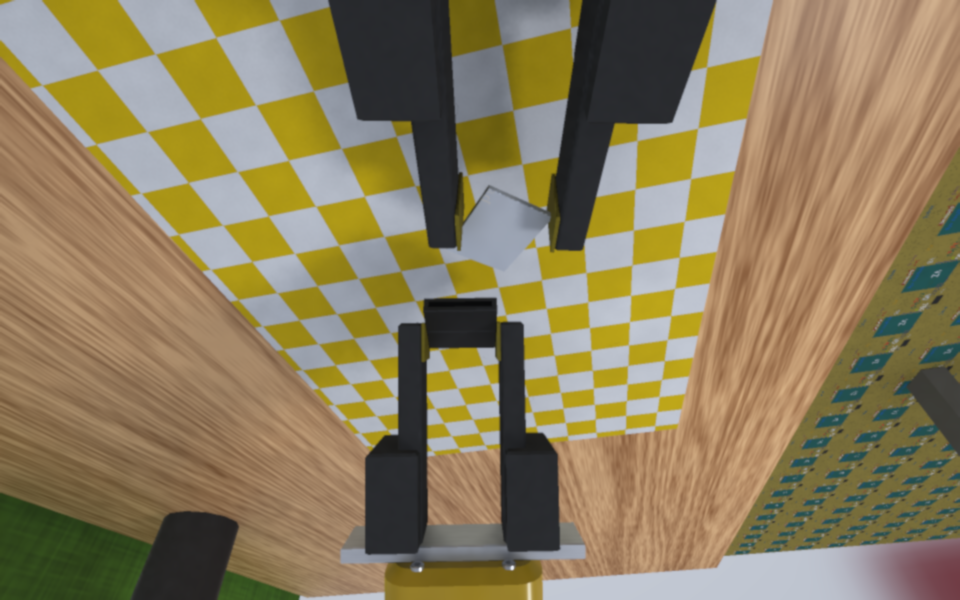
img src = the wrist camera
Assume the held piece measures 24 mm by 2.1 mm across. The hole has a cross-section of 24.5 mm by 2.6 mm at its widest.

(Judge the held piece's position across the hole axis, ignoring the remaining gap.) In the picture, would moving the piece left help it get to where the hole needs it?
Yes
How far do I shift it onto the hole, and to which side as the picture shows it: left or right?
6.5 mm to the left
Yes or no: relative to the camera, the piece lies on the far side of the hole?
Yes
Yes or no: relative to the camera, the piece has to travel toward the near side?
Yes
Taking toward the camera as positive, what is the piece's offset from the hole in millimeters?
-9.6 mm
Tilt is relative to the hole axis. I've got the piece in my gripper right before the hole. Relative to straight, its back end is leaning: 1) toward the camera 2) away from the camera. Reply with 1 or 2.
1
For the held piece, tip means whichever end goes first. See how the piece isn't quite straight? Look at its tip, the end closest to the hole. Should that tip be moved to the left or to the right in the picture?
Right
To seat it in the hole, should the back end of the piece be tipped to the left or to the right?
left
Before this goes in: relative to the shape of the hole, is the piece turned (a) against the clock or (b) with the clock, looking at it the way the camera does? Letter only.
b
